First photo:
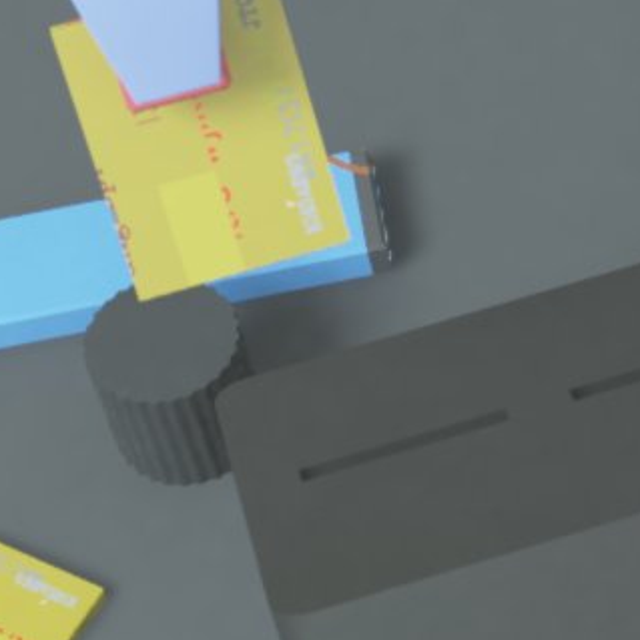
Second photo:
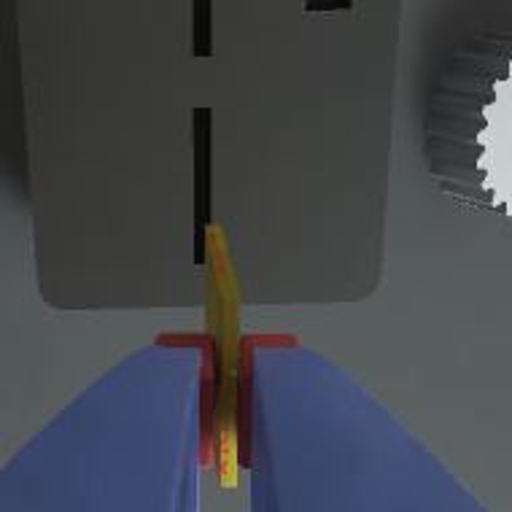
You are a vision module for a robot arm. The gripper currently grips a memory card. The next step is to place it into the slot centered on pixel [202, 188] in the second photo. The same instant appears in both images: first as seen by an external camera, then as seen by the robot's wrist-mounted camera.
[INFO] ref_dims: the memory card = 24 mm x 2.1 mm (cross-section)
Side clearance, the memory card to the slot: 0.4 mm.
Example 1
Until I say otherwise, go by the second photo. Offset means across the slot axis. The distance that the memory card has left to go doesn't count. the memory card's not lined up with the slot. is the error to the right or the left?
to the left
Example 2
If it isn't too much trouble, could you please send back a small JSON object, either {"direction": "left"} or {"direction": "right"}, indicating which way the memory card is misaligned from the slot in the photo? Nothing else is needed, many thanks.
{"direction": "left"}
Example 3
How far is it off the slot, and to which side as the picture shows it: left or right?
0.9 mm to the left
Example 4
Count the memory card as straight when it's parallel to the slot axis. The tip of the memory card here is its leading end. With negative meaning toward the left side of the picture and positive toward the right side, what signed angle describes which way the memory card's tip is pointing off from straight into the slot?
+2°
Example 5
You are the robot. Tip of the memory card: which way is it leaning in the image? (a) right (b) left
a
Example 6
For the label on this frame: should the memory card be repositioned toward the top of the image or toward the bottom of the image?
Top
